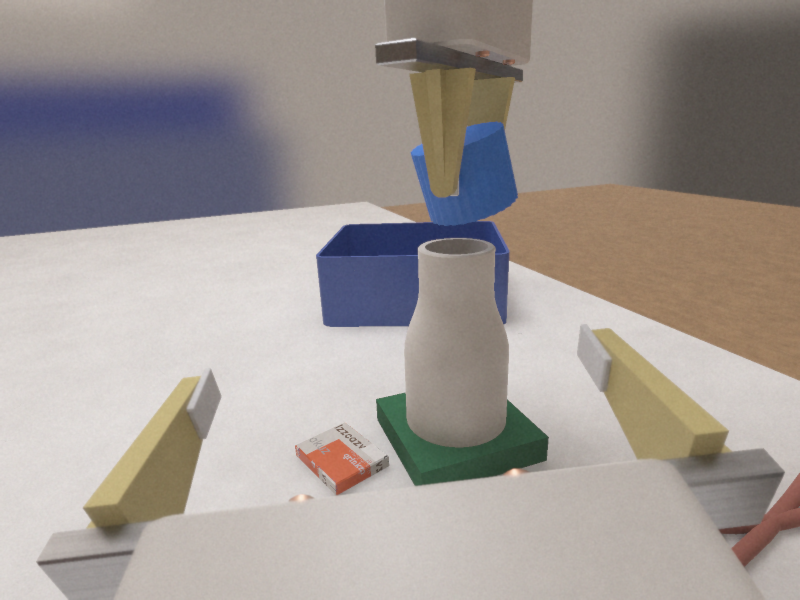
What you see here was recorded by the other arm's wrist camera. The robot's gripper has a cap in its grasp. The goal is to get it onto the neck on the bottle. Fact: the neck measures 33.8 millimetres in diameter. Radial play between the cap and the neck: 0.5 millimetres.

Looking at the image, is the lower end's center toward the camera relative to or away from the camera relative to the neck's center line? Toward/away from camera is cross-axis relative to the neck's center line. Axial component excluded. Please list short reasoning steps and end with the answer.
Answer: Lower end at [473, 206], neck at [456, 246]
Gap along the axis ≈ 15.4 mm
Pushed straight on, it lands at [472, 240]
Its miss has a component of 6.1 px away from the camera
Scale that way ≈ 0.52 px/mm
Offset = 6.1 / 0.52 = 11.7 mm
Final answer: away

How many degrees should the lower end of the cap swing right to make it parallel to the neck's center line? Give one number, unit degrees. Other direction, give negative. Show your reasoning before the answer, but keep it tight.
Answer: Lower end at [473, 206]
20 mm back along its center line: [462, 163]
If it were straight, that would be at [473, 160]
The difference has a component of 11.7 px left
At about 2.33 px/mm, that's 11.7 / 2.33 = 5.0 mm
Its upper end leans asin(5.0 / 20) = 14° that way, so its lower end points right
Final answer: -14

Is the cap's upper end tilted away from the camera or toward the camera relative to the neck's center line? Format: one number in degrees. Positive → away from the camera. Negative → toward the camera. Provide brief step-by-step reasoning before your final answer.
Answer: If it were straight, the cap would be seen about 81° from end-on
It's seen about 72° from end-on
Its upper end leans 81 - 72 = 9° toward the camera, so its lower end points away from the camera
Final answer: -9
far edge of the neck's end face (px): [456, 238]
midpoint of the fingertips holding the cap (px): [466, 188]
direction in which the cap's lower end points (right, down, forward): [0.31, 0.84, 0.45]
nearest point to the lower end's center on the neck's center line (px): [456, 211]
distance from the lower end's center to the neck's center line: 13.8 mm
